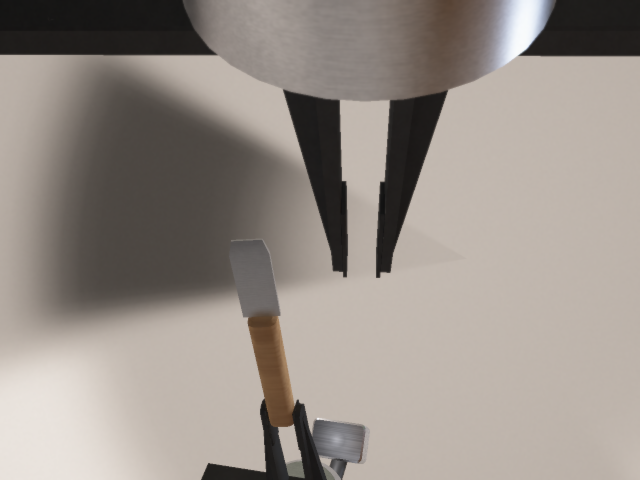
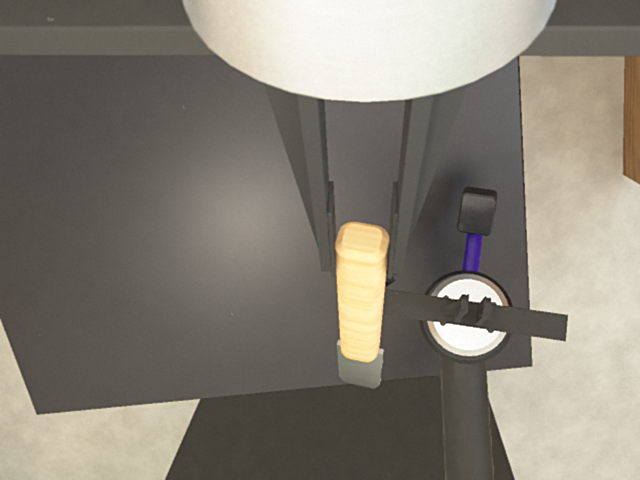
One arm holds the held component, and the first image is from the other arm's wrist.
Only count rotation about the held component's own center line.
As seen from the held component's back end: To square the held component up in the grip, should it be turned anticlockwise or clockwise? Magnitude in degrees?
anticlockwise, 11 degrees
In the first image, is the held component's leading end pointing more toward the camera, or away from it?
toward
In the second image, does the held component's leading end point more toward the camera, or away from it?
away
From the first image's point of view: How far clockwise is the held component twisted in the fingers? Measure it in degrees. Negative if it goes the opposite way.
-11
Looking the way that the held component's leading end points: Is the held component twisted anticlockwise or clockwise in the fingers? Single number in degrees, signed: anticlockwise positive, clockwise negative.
-11
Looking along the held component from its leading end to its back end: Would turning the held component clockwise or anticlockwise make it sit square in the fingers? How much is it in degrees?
clockwise, 11 degrees
